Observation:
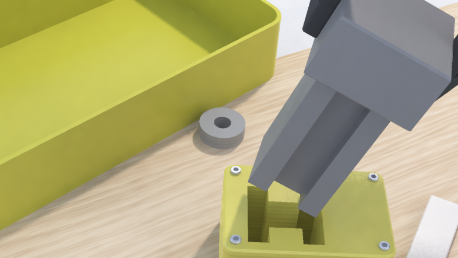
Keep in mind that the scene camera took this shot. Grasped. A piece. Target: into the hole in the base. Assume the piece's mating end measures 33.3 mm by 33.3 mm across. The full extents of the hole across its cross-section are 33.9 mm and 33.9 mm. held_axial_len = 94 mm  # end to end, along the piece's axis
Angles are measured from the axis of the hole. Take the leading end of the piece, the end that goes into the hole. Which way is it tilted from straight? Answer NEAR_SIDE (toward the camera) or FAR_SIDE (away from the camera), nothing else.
NEAR_SIDE

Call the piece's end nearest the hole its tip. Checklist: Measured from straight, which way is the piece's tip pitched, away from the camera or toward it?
The tip is pitched 3° toward the camera.

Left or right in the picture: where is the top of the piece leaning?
Right

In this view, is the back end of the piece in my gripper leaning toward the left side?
No

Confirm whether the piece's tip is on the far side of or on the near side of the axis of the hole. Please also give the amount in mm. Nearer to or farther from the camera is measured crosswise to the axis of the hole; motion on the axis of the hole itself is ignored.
far side, 7 mm

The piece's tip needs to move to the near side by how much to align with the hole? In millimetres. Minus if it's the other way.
7

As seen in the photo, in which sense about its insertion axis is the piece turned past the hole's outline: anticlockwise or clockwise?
clockwise

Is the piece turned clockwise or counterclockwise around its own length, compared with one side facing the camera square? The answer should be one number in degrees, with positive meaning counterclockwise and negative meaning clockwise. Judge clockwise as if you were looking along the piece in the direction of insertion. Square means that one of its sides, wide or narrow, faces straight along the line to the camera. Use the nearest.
12

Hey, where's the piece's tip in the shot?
(288, 175)

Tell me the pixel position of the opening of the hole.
(285, 214)

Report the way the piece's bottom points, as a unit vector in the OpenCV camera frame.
[-0.45, 0.65, 0.61]

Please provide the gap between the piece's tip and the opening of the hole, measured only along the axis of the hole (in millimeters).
17 mm

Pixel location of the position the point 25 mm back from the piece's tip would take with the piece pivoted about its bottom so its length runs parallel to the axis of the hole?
(295, 133)

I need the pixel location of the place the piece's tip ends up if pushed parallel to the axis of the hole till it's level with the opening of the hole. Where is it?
(284, 202)
